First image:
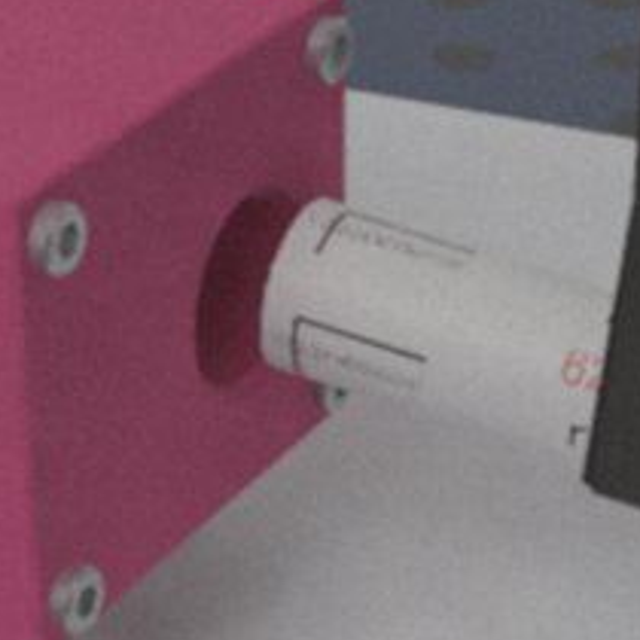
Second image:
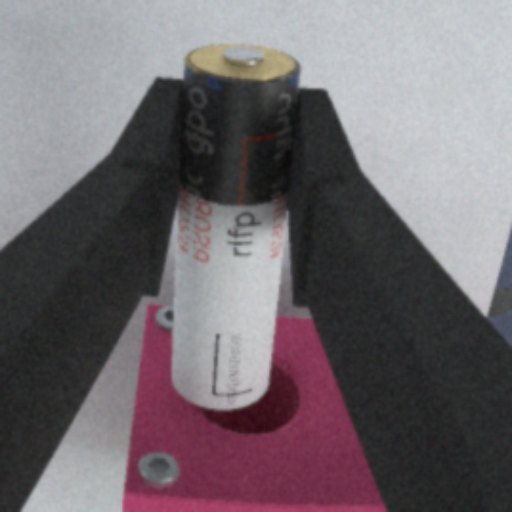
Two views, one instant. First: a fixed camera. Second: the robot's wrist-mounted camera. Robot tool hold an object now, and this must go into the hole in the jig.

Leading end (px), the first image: (297, 281)
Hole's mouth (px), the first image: (250, 295)
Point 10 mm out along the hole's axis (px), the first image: (336, 315)
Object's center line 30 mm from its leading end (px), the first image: (560, 368)
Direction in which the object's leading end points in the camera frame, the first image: [-0.93, -0.32, 0.21]
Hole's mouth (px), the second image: (249, 390)
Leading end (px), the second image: (220, 378)
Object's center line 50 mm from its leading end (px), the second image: (236, 147)
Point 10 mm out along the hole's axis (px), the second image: (256, 356)
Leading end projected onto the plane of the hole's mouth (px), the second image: (218, 386)
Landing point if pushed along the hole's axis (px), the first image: (278, 277)
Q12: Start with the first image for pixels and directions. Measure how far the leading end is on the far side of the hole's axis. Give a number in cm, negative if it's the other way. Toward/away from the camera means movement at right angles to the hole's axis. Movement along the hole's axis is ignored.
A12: 0.53
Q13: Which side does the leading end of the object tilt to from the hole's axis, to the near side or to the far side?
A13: Near side
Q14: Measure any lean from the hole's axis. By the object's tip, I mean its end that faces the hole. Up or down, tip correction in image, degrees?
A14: Down 4°
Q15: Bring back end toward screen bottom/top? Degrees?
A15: Toward screen top, 4°
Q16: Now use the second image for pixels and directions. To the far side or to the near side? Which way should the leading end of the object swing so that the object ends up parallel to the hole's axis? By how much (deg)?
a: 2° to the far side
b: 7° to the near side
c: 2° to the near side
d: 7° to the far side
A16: d
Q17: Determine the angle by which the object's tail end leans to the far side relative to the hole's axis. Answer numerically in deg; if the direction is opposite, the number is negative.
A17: 7
